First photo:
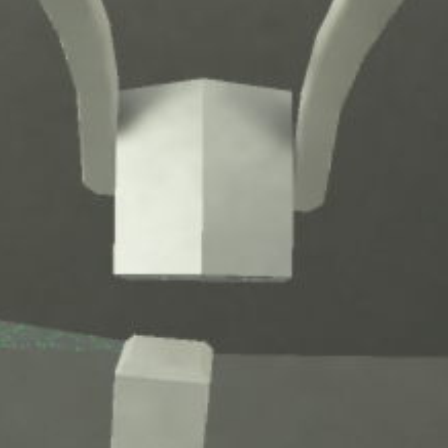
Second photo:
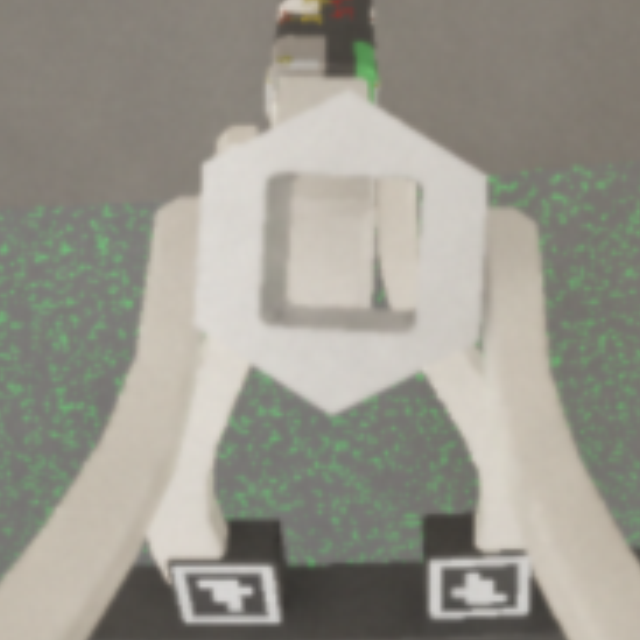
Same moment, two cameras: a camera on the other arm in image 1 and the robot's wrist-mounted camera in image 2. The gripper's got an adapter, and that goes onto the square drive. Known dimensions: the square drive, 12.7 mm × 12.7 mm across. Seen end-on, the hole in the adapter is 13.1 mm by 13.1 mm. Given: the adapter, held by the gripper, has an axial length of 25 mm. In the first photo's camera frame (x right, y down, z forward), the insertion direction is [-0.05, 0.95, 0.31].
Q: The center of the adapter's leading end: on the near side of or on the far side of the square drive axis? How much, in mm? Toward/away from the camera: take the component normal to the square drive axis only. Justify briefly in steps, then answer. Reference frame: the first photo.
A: The first photo: leading end at [204, 279], square drive at [166, 351]
The second photo: leading end at [356, 242], square drive at [313, 259]
Let g be the gap along the axis, d the offset away from the first photo's camera, and s the offset to the right in the first photo
s ≈ 4.3 mm
In the first photo it looks 10.5 mm out along the axis: 0.92 g + 0.38 d - 0.01 s = 10.5
In the second photo it looks -1.9 mm out along the axis: 0.36 g - 0.93 d - 0.04 s = -1.9
Solving: g = 9.2 mm, d = 5.4 mm
Final answer: far side, 5.4 mm
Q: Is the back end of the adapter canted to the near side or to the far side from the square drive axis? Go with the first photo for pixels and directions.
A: far side
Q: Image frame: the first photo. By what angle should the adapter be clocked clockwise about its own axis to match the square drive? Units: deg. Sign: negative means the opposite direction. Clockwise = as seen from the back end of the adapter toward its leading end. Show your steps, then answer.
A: Across its leading end, its midline runs from [120, 277] to [288, 280]
Matched to the square drive, that would run from [120, 277] to [288, 280]
So it's rolled about 0°
Final answer: 0
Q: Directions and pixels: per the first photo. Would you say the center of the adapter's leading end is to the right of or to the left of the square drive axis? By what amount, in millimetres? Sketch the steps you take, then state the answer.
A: Leading end at [204, 279], square drive at [166, 351]
Gap along the axis ≈ 9.1 mm
Pushed straight on, it lands at [198, 339]
Its miss has a component of 31.0 px right
Scale that way ≈ 7.12 px/mm
Offset = 31.0 / 7.12 = 4.4 mm
Final answer: right, 4.4 mm
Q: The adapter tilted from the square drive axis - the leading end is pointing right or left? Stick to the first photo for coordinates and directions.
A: right
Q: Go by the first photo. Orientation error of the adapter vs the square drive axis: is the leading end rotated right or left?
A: right
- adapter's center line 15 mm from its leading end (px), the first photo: [205, 173]
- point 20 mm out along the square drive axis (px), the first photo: [177, 210]
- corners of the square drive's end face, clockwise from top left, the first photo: [133, 334], [206, 340], [203, 369], [123, 362]
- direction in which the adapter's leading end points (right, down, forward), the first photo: [-0.02, 1.00, -0.01]
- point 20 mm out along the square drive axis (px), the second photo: [309, 335]
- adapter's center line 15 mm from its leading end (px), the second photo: [347, 248]
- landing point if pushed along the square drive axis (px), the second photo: [355, 212]
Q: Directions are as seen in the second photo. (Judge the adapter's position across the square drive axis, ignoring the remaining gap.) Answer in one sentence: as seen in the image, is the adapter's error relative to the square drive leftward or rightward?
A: Its error is rightward.
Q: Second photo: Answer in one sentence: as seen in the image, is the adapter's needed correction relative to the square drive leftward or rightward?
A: Its needed correction is leftward.
